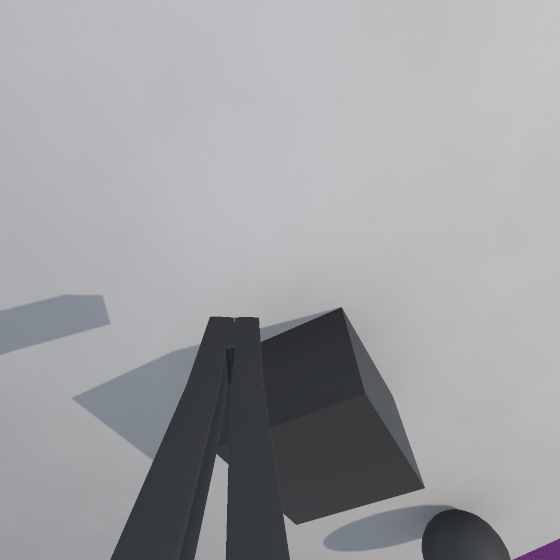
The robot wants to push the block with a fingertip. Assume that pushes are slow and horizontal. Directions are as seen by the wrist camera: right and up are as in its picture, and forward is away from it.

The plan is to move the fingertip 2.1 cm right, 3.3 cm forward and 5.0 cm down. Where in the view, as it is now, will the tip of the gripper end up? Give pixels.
[293, 443]

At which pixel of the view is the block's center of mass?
[318, 418]

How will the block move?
It slides, and turns counterclockwise by about 10° (seen from above).
